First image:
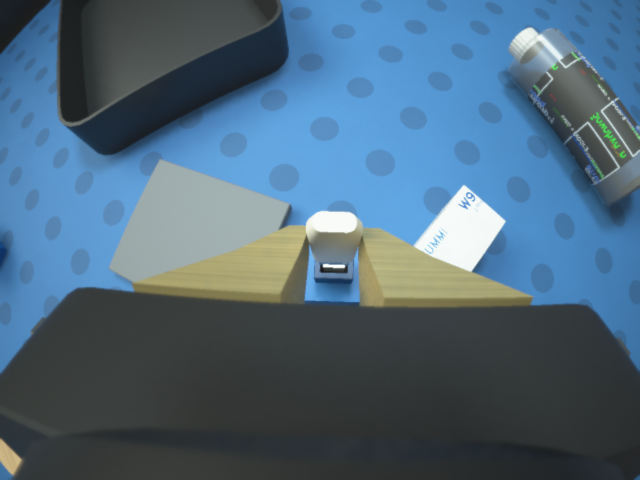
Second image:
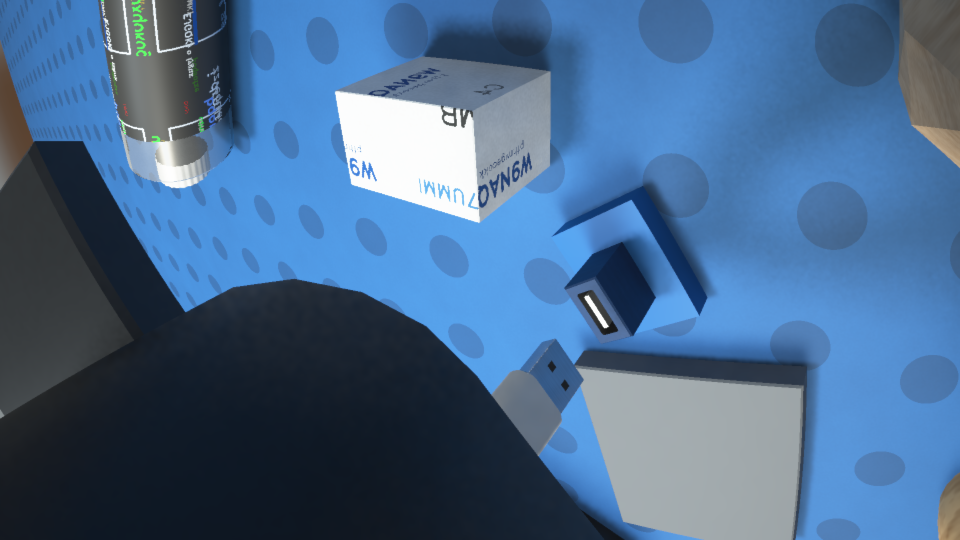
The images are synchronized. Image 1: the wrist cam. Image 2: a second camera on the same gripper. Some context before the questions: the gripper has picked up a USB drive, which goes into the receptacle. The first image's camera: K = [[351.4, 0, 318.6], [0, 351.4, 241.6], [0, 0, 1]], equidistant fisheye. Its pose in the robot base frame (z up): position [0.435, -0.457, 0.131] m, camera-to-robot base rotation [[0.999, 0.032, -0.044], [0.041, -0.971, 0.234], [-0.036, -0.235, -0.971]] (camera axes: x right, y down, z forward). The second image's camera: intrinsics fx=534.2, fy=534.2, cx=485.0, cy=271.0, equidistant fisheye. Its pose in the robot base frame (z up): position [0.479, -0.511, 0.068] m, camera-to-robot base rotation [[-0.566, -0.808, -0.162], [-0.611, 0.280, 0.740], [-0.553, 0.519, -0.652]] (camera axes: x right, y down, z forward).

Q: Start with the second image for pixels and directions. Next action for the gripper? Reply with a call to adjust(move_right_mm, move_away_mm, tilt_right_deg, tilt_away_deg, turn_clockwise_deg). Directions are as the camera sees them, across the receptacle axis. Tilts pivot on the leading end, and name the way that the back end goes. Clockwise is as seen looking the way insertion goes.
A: adjust(0.0, -0.3, 0, 0, 0)
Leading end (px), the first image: [333, 259]
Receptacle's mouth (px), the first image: [333, 267]
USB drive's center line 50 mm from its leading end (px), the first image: [334, 223]
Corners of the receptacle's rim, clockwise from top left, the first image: [320, 261], [348, 262], [347, 273], [319, 272]
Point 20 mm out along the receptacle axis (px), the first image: [334, 259]
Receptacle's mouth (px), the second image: [597, 313]
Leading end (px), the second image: [563, 360]
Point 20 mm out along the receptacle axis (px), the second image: [559, 365]
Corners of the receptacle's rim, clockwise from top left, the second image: [576, 294], [592, 289], [619, 331], [603, 335]
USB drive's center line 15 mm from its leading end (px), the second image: [529, 406]
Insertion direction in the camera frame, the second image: [0.55, -0.52, 0.65]
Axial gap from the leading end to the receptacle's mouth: 1.80 cm
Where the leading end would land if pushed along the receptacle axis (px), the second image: [597, 313]
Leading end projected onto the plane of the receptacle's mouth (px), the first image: [333, 266]
